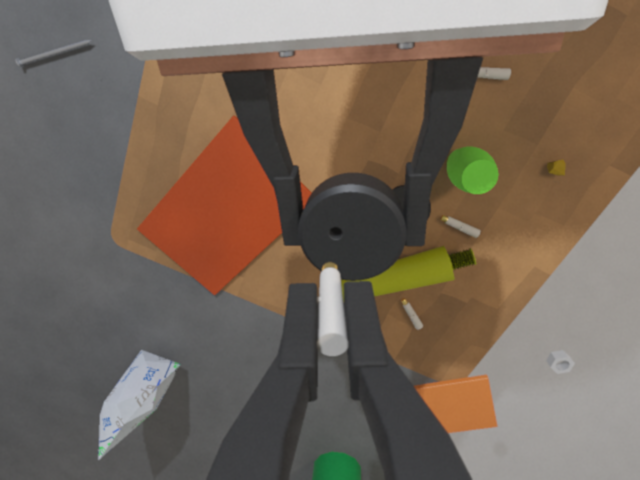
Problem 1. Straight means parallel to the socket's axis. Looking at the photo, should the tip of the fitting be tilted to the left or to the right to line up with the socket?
To the right.
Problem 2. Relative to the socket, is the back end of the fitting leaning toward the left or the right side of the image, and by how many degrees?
Toward the right side, 6 degrees
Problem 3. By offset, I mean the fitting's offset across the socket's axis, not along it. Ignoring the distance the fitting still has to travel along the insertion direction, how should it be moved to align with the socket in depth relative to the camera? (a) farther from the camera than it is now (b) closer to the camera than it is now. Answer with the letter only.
b
